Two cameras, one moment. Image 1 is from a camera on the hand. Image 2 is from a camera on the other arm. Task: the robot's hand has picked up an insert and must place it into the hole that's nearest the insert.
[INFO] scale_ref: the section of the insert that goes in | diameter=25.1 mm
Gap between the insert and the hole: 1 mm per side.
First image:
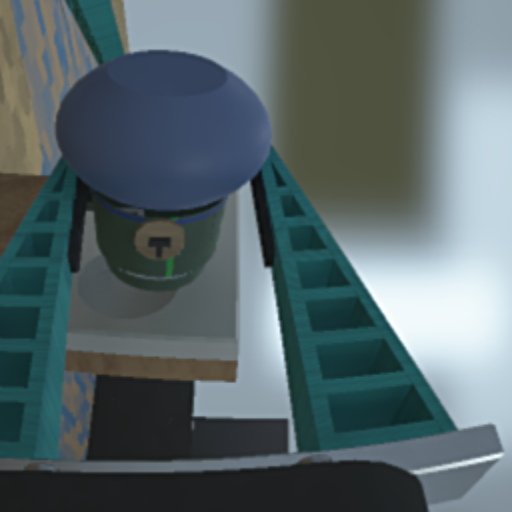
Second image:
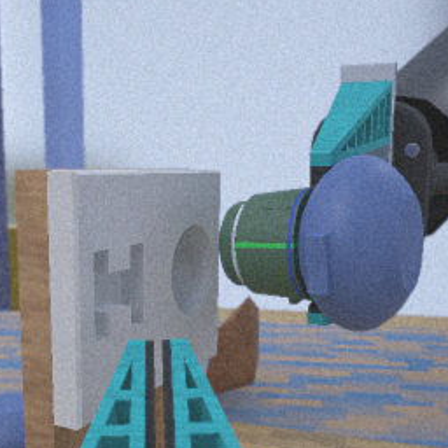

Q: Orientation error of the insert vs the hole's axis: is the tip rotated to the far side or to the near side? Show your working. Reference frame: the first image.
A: If it were straight, the insert would be seen about 47° from end-on
It's seen about 50° from end-on
Its back end leans 50 - 47 = 3° to the far side, so its tip points to the near side
=> Near side

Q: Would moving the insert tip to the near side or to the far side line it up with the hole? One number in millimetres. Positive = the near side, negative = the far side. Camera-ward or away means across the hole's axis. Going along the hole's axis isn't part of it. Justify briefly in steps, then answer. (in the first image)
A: The first image: tip at (155, 259), hole at (128, 281)
The second image: tip at (238, 244), hole at (193, 269)
Let g be the gap along the axis, d the offset away from the first image's camera, and s the offset to the right in the first image
s ≈ 7.4 mm
In the first image it looks 4.9 mm out along the axis: 0.71 g + 0.71 d - 0.02 s = 4.9
In the second image it looks 12.8 mm out along the axis: 0.89 g - 0.43 d - 0.15 s = 12.8
Solving: g = 12.9 mm, d = -5.7 mm
=> -5.7

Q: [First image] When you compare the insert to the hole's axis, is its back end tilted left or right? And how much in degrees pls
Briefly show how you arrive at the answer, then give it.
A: Tip at (155, 259)
50 mm back along its center line: (167, 72)
If it were straight, that would be at (148, 78)
The difference has a component of 19.7 px right
At about 4.87 px/mm, that's 19.7 / 4.87 = 4.0 mm
Its back end leans asin(4.0 / 50) = 5° that way, so its tip points left
=> 5 degrees right
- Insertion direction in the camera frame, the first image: [-0.01, 0.87, 0.49]
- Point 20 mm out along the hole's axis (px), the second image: (254, 275)
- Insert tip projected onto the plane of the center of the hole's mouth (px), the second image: (200, 241)
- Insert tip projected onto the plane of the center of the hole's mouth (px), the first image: (157, 294)
